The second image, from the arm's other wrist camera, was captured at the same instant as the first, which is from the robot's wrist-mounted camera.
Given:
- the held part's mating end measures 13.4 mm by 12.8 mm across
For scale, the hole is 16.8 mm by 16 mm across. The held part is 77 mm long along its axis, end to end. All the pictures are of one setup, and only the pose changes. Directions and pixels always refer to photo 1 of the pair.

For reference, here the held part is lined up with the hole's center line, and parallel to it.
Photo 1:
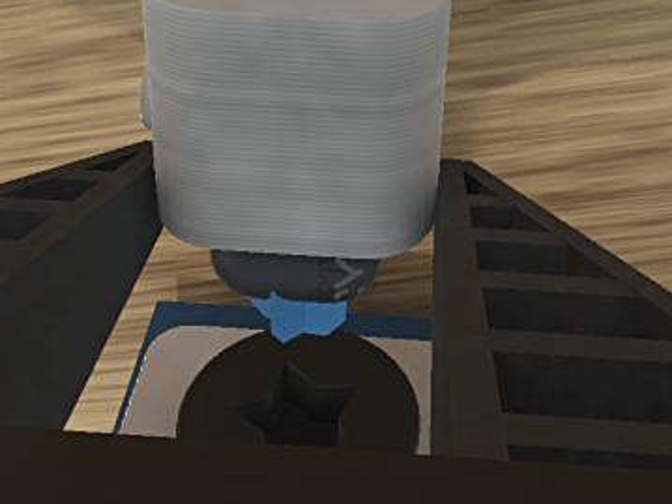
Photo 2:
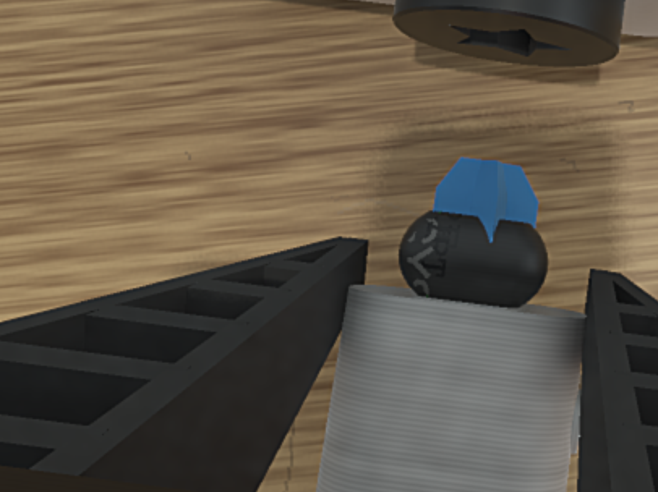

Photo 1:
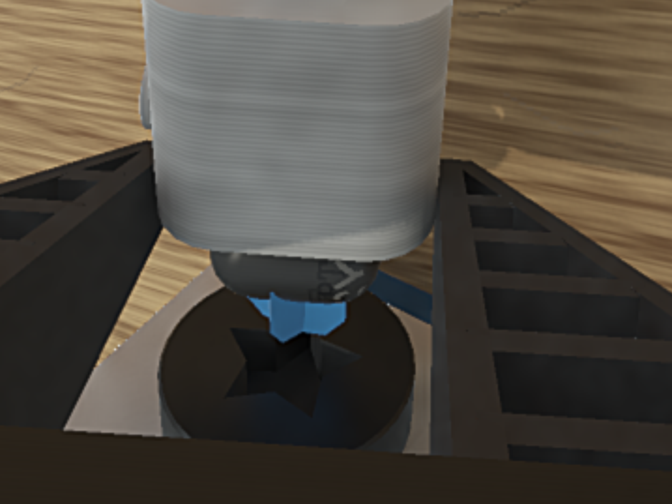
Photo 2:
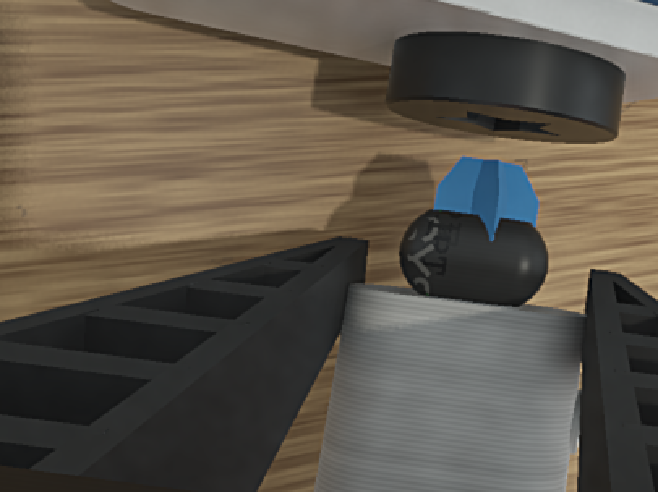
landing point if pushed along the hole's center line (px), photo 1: (298, 346)

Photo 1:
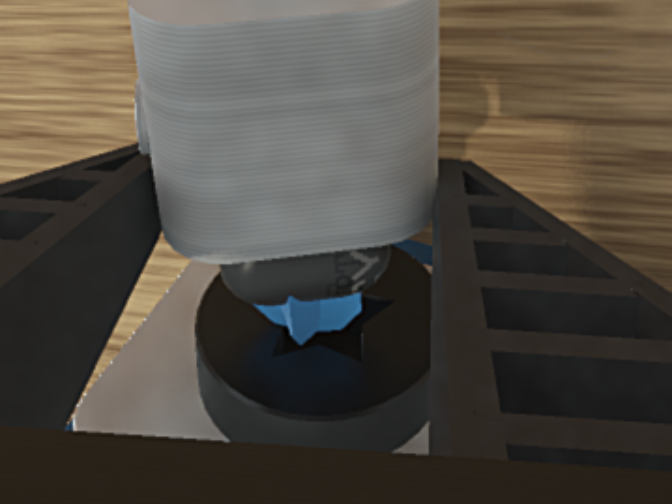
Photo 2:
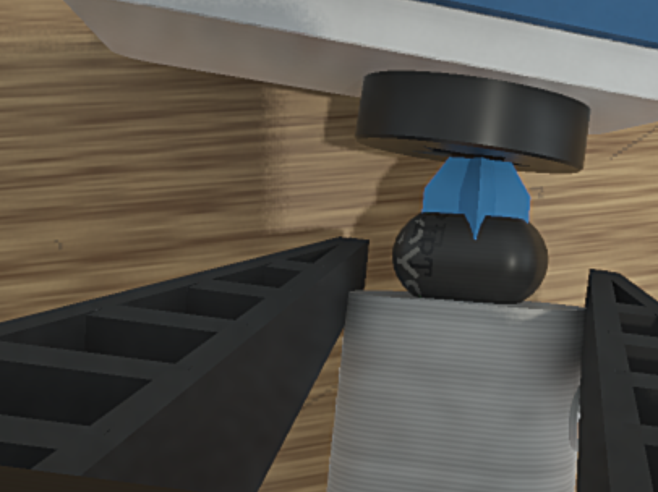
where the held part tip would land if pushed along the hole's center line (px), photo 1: (309, 320)

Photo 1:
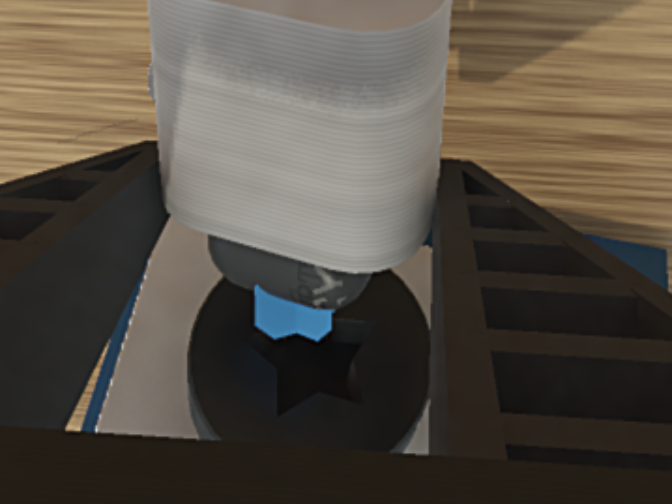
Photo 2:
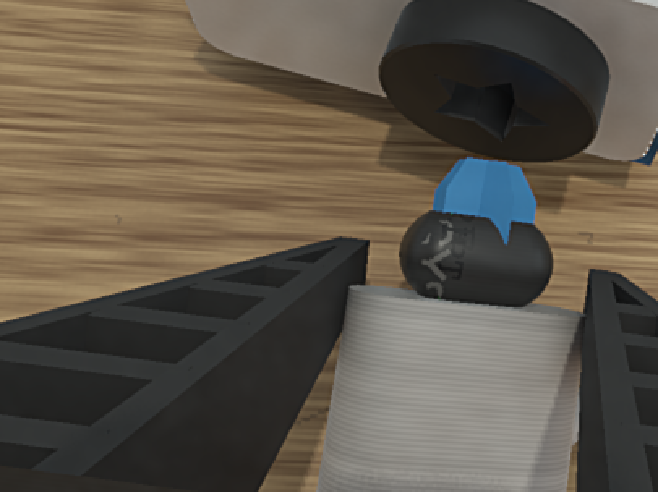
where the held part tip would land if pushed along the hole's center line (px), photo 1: (294, 341)

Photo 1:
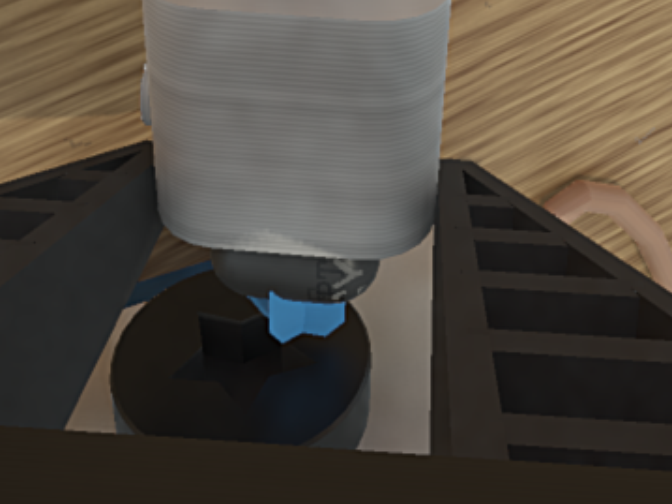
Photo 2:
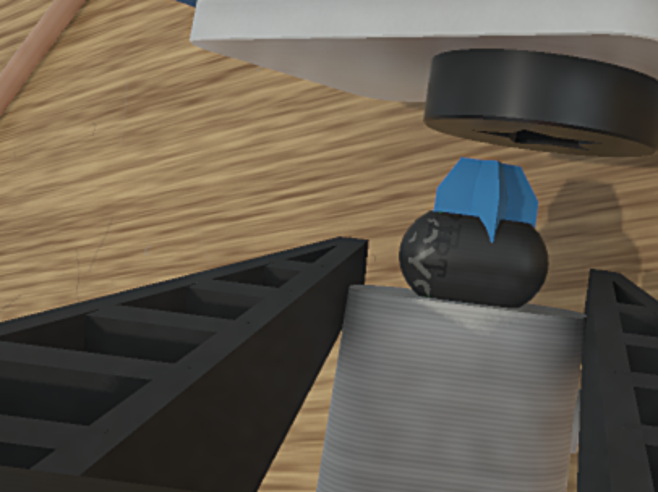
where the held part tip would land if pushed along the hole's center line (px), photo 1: (299, 339)
